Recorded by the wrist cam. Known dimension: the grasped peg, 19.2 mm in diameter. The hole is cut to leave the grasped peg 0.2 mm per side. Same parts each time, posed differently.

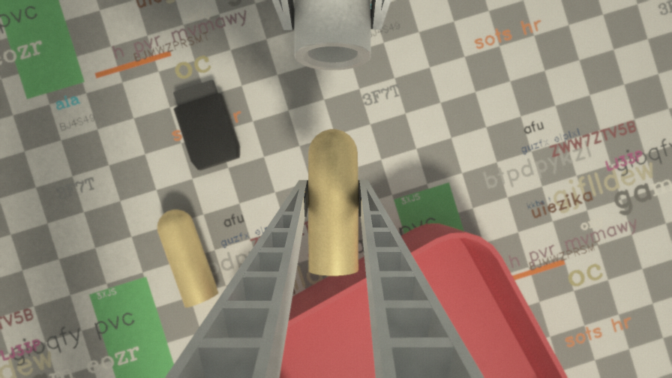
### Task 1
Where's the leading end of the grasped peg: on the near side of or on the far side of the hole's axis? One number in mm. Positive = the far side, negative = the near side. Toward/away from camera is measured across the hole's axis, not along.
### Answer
0.0

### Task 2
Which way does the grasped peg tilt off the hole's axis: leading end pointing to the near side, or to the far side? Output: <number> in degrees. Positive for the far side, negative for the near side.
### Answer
0

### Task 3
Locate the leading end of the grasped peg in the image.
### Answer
(332, 129)

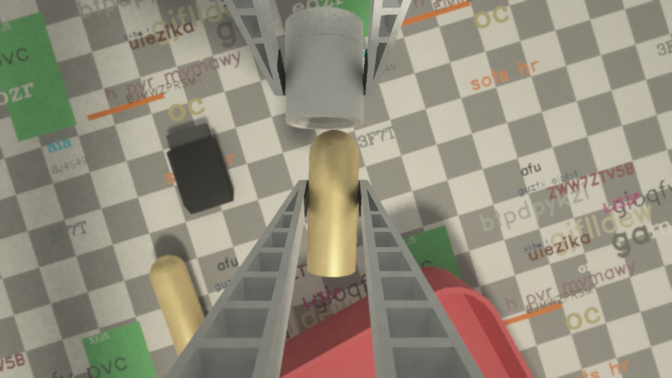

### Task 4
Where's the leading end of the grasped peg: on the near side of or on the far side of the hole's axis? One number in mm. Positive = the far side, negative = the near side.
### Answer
-0.1

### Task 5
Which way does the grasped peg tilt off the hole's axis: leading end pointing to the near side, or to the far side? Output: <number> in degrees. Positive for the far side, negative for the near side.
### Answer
-5

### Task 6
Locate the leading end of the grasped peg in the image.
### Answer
(334, 130)

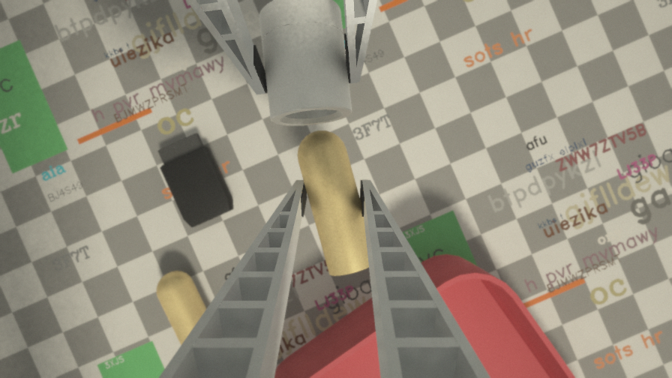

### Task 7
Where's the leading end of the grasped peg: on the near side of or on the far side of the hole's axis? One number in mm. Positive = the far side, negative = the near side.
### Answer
8.5

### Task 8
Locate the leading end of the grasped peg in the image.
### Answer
(315, 131)

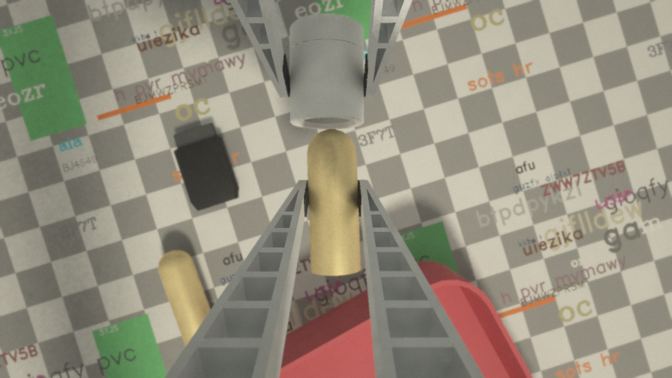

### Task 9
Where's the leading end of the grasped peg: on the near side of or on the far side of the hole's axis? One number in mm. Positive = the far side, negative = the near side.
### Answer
-5.8

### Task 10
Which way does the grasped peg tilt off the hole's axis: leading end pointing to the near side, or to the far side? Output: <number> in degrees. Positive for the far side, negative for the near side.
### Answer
0

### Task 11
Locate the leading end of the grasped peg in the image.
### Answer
(330, 129)

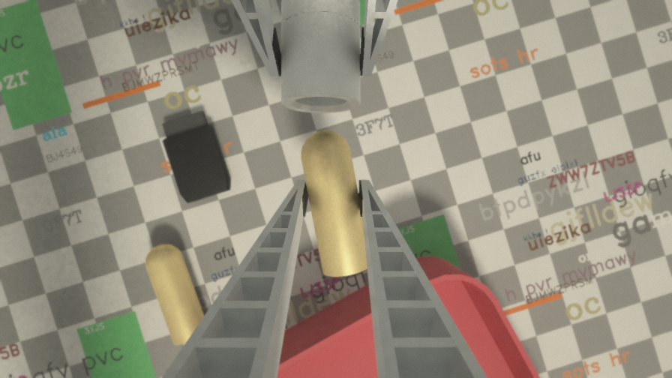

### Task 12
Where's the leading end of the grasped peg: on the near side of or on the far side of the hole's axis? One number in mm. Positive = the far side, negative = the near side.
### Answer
2.2

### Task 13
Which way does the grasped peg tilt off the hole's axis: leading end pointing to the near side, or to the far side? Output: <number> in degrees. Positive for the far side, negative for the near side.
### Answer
-5

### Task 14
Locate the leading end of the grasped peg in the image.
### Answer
(321, 131)

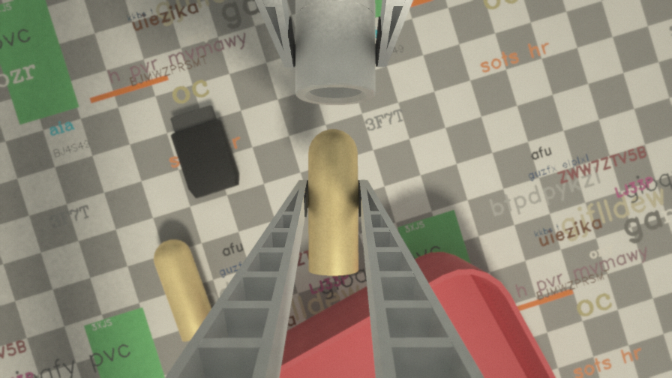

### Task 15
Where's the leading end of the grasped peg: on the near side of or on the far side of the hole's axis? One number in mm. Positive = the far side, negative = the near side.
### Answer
6.1

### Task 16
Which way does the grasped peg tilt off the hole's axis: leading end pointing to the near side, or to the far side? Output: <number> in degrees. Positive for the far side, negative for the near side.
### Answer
0

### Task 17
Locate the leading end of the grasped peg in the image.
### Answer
(332, 129)

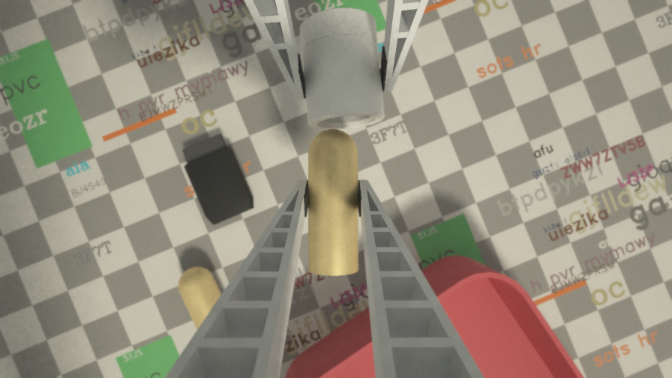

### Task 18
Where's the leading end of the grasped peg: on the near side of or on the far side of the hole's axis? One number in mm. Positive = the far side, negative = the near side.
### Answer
-0.5

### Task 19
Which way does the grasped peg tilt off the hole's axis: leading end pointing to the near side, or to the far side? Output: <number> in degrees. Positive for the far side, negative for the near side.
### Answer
0

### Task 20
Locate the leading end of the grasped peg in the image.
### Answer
(332, 129)

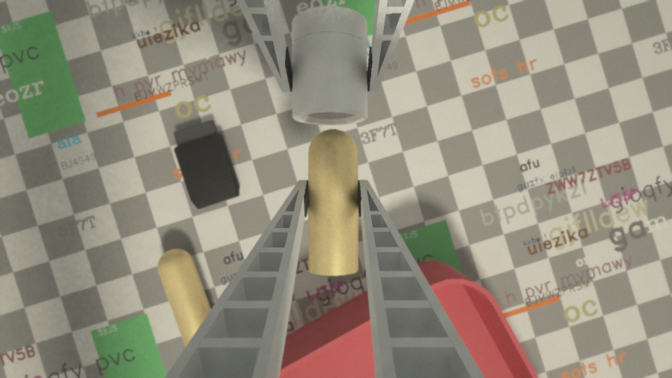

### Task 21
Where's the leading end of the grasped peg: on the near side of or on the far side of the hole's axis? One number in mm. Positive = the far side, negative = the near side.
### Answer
-2.9

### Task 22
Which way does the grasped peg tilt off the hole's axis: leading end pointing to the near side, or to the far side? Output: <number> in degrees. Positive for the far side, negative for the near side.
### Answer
0

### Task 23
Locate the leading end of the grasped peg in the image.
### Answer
(332, 129)
